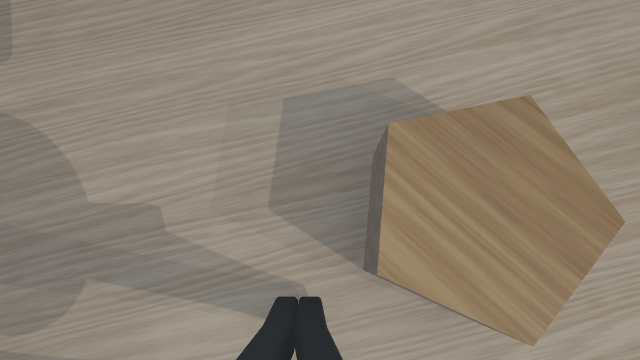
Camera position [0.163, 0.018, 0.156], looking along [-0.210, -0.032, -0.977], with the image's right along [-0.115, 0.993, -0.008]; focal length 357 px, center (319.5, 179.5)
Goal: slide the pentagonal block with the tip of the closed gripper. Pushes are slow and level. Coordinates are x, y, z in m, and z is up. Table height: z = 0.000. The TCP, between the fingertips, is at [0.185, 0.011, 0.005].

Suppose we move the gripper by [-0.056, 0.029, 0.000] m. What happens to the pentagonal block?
It slides, and turns clockwise by about 25° (seen from above).
